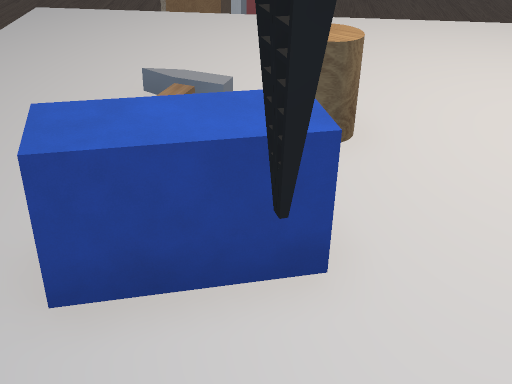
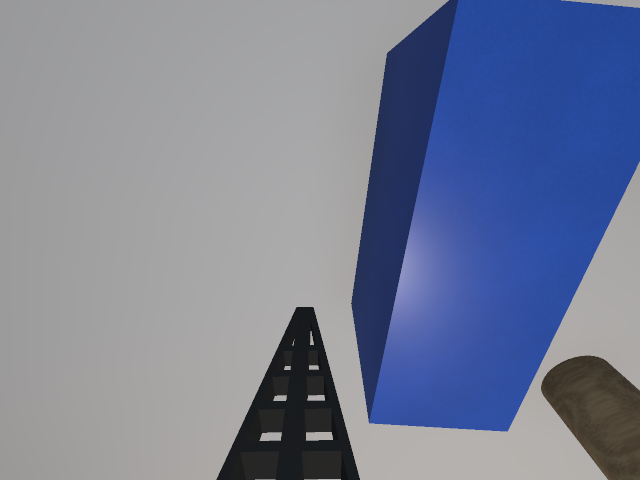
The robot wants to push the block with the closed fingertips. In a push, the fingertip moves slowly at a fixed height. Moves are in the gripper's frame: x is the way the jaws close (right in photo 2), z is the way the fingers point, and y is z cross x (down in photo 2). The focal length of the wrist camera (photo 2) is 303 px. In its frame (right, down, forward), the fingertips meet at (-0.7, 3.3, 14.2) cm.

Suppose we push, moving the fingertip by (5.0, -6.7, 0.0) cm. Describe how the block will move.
It slides, and turns clockwise by about 10° (seen from above).

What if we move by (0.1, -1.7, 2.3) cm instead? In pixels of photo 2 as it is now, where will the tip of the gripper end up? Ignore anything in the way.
(308, 255)

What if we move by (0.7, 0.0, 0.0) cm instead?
(319, 310)
